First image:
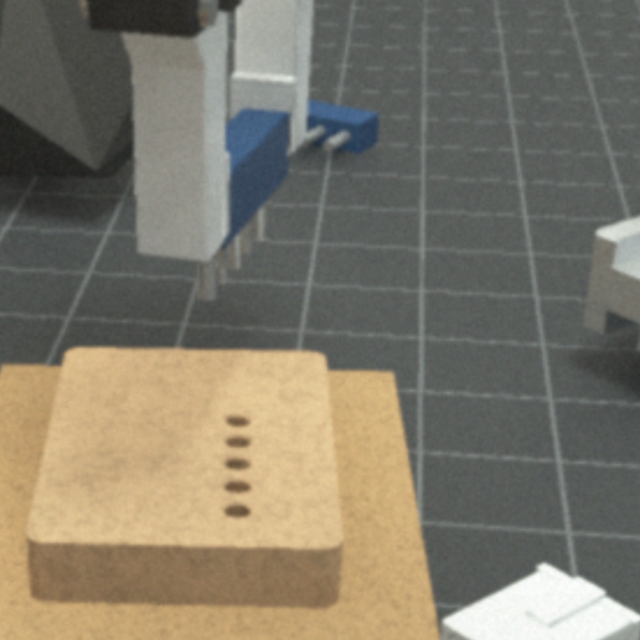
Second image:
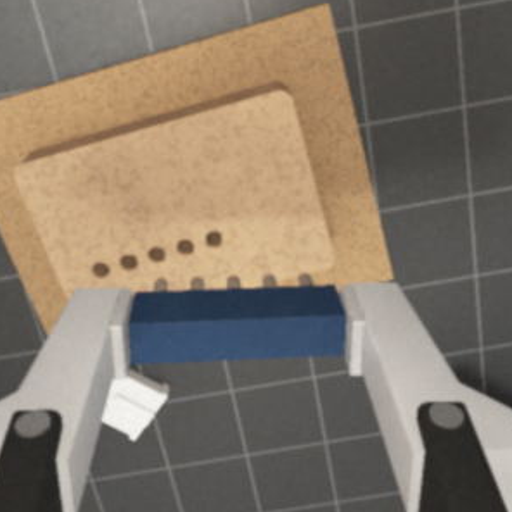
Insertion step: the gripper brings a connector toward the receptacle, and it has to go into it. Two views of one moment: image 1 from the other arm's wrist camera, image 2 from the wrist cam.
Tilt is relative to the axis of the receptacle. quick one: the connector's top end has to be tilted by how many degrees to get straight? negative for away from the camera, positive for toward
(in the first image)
+2°
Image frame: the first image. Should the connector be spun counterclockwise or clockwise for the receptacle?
Counterclockwise
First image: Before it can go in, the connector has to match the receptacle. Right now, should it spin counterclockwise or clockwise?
counterclockwise
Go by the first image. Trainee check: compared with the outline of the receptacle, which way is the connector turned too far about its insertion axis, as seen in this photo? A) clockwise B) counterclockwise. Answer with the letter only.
A
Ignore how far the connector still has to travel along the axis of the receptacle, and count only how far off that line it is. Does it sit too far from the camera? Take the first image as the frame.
Yes.
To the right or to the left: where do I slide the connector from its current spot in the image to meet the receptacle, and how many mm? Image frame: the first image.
To the right, 2 mm
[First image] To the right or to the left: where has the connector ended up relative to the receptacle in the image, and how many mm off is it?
To the left, 2 mm
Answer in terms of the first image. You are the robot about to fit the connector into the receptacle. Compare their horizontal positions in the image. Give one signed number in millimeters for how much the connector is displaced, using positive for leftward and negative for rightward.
+2 mm
